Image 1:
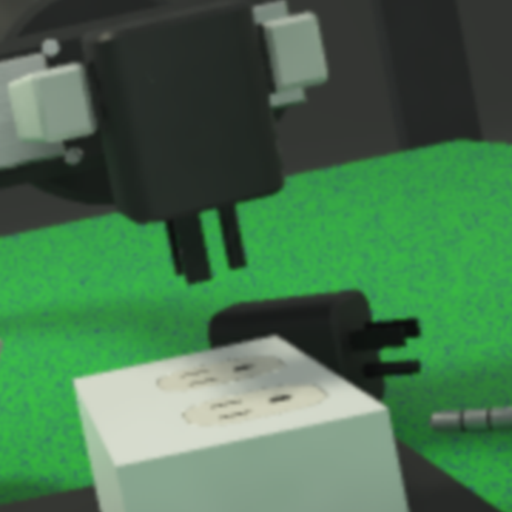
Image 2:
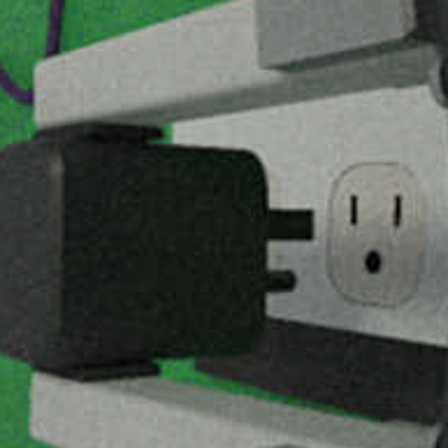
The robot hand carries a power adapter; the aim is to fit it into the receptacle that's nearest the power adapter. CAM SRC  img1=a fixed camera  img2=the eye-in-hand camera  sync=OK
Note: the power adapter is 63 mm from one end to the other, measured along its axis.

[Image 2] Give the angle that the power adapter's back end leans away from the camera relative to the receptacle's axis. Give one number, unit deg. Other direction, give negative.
5
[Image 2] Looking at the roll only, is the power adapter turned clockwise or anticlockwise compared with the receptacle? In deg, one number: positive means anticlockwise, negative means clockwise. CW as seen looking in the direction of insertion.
3
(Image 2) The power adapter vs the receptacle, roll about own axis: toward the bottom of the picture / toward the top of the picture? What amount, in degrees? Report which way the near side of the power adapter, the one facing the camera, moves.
up, 3°
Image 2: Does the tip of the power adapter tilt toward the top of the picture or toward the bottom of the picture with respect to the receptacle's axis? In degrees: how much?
down, 1°
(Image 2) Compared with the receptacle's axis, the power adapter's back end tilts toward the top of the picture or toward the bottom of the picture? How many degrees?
up, 1°
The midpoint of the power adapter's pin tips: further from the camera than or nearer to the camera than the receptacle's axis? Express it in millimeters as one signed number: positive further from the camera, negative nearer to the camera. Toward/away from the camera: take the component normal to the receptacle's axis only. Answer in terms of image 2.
2.6
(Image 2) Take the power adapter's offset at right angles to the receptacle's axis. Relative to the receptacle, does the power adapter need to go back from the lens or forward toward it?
Forward toward the lens, 2.6 mm.
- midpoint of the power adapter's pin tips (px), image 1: (214, 273)
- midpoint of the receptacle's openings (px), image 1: (219, 373)
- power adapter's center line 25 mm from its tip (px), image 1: (194, 172)
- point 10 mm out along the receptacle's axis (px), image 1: (211, 333)
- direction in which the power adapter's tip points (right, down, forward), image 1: [0.22, 0.96, 0.16]
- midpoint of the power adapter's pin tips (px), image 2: (291, 251)
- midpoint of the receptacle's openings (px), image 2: (374, 234)
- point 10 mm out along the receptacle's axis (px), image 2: (346, 235)
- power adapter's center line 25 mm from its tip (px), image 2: (194, 251)
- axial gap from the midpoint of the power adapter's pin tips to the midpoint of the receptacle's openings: 24.6 mm
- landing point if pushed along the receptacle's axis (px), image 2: (365, 249)
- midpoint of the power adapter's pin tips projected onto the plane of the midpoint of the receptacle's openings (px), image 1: (234, 371)
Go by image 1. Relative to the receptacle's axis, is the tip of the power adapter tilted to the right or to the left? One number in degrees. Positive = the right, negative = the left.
0
